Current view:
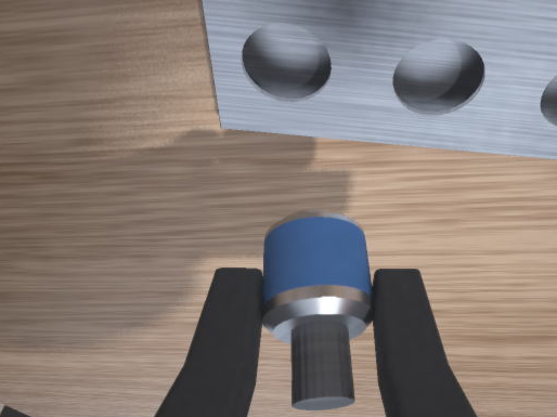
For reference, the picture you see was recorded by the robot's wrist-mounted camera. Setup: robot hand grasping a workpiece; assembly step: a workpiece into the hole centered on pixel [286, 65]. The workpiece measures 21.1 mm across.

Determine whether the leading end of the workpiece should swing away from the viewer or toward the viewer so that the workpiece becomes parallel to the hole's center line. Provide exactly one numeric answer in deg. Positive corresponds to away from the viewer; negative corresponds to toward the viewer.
4

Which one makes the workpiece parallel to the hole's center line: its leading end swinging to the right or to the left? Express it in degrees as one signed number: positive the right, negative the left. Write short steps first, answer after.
Leading end at x=314, y=231
30 mm back along its center line: x=322, y=383
If it were straight, that would be at x=298, y=379
The difference has a component of 25.3 px to the right
At about 5.92 px/mm, that's 25.3 / 5.92 = 4.3 mm
Its back end leans asin(4.3 / 30) = 8° that way, so its leading end points to the left
Answer: 8

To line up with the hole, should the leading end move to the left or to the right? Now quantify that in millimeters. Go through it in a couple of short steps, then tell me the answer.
Leading end at x=314, y=231, hole at x=286, y=65
Gap along the axis ≈ 41.0 mm
Pushed straight in, it lands at x=327, y=110
Its miss has a component of 47.6 px to the right
Scale that way ≈ 3.76 px/mm
Offset = 47.6 / 3.76 = 12.7 mm
Answer: left, 12.7 mm

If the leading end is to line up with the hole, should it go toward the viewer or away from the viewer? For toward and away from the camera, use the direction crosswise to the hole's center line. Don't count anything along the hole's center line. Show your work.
Leading end at x=314, y=231, hole at x=286, y=65
Gap along the axis ≈ 41.0 mm
Pushed straight in, it lands at x=327, y=110
Its miss has a component of 37.2 px away from the viewer
Scale that way ≈ 3.06 px/mm
Offset = 37.2 / 3.06 = 12.2 mm
Answer: toward

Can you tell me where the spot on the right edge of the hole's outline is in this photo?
x=330, y=73

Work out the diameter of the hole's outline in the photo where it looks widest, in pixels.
92 px

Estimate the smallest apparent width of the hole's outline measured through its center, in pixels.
76 px

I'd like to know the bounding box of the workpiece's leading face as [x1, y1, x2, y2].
[274, 209, 354, 250]

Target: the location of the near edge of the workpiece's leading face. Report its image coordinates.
x=320, y=209

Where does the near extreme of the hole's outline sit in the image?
x=291, y=24

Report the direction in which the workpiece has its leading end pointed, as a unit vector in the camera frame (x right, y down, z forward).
[-0.07, -0.78, 0.62]

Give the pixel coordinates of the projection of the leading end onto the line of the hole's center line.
x=257, y=184
